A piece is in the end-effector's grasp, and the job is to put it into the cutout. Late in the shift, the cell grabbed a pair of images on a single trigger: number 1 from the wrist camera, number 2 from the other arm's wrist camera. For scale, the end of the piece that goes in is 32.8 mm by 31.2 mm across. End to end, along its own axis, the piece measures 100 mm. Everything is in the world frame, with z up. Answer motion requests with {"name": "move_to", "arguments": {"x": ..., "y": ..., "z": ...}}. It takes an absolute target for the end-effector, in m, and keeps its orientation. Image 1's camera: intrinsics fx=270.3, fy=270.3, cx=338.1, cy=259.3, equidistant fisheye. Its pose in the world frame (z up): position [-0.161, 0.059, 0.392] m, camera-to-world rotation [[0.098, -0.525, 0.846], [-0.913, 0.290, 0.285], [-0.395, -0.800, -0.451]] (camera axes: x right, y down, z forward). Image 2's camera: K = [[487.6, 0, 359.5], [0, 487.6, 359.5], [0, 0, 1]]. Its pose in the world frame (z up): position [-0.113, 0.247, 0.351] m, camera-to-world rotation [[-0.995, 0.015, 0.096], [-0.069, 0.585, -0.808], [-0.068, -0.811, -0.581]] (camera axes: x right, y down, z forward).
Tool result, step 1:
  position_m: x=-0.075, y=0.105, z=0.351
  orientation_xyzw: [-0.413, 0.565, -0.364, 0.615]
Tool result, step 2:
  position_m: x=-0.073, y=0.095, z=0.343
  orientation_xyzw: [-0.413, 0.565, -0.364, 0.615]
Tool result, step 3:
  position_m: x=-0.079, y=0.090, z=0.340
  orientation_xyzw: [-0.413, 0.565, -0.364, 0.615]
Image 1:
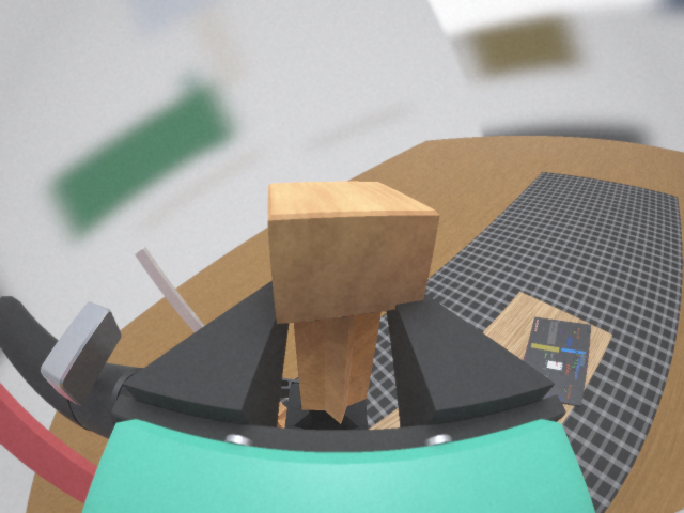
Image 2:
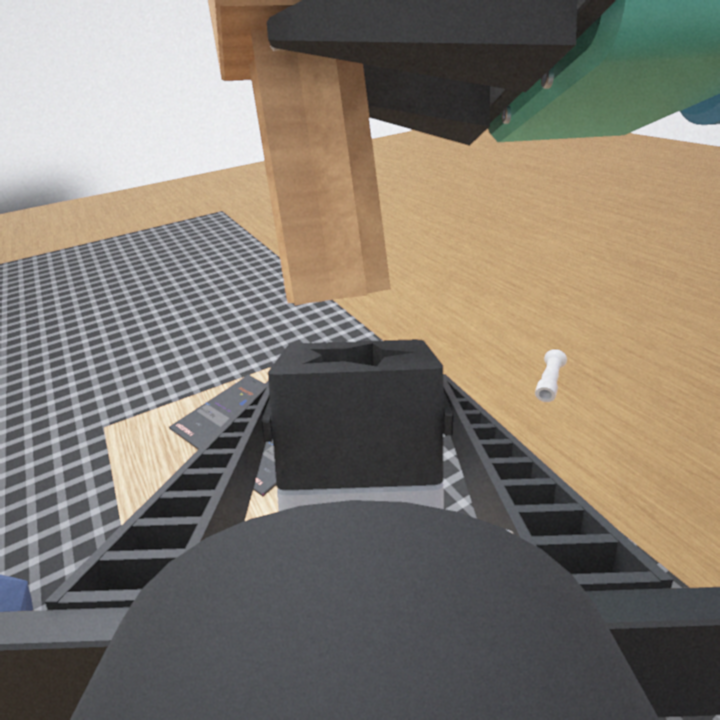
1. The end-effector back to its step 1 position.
{"name": "move_to", "arguments": {"x": -0.075, "y": 0.105, "z": 0.351}}
